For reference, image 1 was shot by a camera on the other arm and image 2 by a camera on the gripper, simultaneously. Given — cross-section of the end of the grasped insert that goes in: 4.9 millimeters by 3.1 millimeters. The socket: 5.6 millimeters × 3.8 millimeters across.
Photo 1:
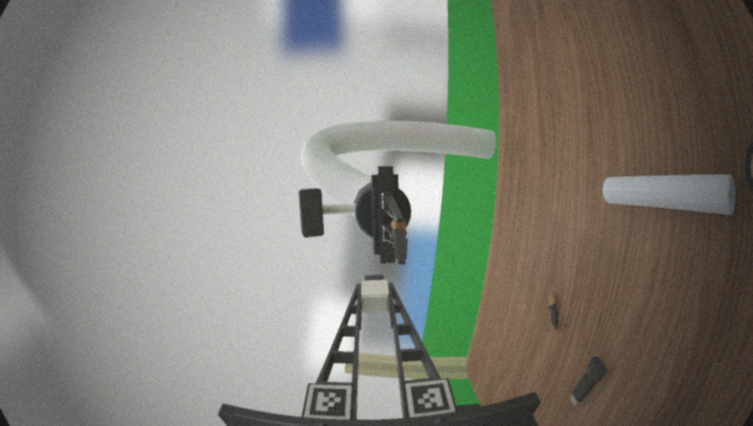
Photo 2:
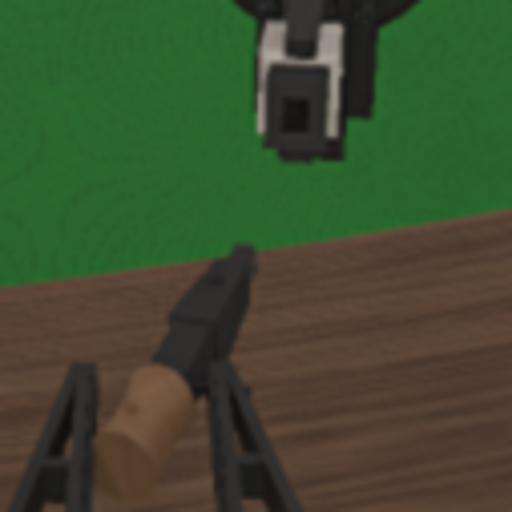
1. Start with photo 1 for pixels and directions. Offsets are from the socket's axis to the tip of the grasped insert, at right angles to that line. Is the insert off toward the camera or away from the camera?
toward the camera
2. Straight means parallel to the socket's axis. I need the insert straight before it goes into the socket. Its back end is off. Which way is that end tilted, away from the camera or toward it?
Toward the camera.
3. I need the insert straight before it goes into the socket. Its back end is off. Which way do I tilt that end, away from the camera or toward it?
Away from the camera.
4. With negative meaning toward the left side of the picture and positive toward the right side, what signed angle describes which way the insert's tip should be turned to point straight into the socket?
+5°
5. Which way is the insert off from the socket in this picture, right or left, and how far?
Right, 18.7 mm
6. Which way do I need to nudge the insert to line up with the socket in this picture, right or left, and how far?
Left, 18.7 mm
